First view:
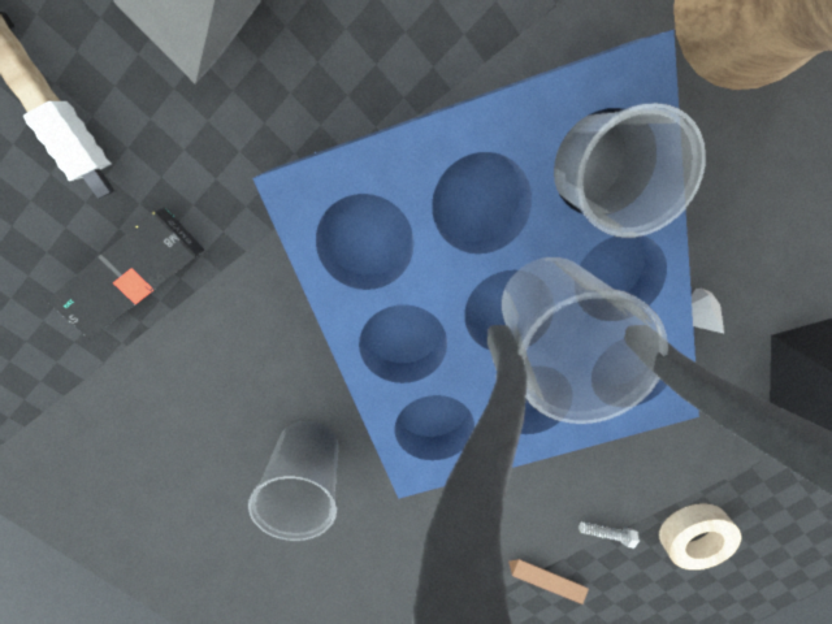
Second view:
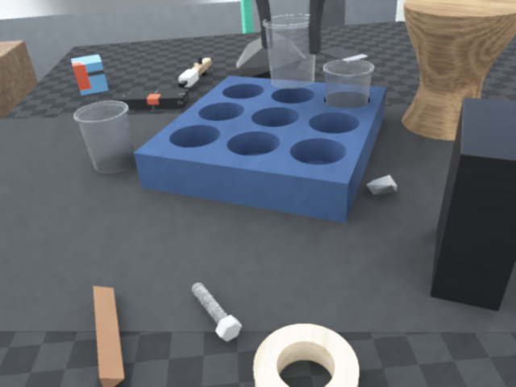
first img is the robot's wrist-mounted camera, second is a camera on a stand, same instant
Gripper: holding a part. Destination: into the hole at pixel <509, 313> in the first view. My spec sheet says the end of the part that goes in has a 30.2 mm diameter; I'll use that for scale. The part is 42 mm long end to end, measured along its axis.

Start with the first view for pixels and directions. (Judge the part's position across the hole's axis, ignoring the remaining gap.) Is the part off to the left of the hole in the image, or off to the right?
It's off to the right.
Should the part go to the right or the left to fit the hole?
It should go to the left.
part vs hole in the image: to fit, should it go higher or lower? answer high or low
low
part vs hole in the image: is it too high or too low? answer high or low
high
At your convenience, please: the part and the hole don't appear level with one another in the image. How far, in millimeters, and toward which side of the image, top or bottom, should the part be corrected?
Toward the bottom, 14.0 mm
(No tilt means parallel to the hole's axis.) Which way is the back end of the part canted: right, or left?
It's canted left.
